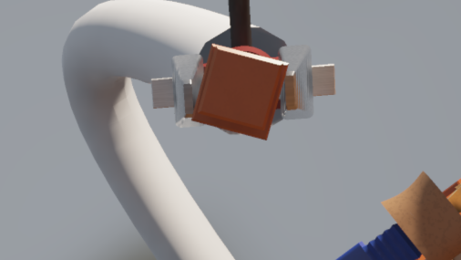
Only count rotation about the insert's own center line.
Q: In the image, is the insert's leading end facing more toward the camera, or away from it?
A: Toward

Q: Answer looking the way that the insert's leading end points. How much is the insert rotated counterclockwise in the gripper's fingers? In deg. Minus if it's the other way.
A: +19

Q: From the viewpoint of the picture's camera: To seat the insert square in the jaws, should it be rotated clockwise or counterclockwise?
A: Counterclockwise
